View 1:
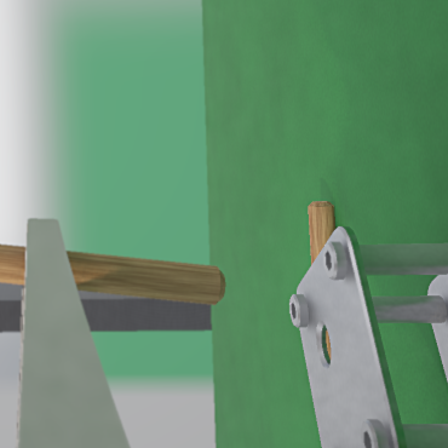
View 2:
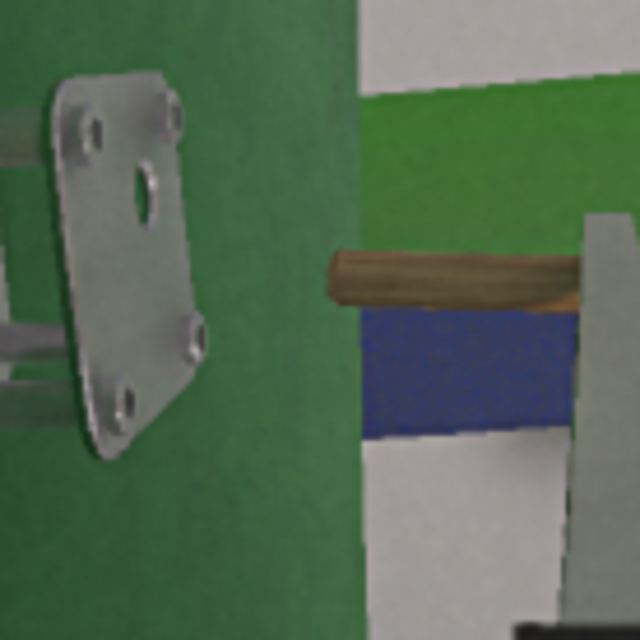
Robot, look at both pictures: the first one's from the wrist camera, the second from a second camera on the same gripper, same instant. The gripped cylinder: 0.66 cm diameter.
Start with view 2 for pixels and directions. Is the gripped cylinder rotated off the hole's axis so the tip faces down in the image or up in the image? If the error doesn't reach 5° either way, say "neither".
Up
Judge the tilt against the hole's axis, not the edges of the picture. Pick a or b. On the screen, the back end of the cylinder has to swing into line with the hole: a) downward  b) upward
b
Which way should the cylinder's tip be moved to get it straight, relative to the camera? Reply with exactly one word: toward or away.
away
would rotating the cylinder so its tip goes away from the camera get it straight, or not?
yes
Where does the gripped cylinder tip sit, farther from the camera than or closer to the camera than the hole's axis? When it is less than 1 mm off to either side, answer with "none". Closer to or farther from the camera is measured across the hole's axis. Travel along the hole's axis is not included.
Farther
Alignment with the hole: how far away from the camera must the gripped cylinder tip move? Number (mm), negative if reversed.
-8.5
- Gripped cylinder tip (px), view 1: (222, 286)
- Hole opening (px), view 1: (323, 344)
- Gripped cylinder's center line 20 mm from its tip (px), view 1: (105, 273)
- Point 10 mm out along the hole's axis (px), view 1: (265, 345)
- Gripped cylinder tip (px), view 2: (328, 277)
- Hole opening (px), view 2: (146, 196)
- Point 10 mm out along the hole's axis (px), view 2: (233, 190)
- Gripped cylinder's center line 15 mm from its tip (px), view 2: (460, 281)
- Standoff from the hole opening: 18.2 mm
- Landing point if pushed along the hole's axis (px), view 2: (175, 286)
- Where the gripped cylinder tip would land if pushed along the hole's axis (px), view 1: (332, 284)
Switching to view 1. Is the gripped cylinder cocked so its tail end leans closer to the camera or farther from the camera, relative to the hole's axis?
Closer
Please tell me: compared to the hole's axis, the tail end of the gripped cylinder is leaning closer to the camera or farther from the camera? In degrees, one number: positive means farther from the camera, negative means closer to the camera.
-5
